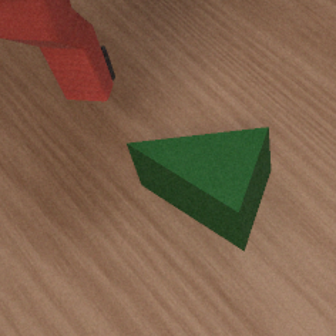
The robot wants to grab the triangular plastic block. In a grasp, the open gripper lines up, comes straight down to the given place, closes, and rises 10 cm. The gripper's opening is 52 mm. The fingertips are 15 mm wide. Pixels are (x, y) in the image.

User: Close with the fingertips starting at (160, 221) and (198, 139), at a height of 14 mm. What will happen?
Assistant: It's held firmly, and lifts cleanly.
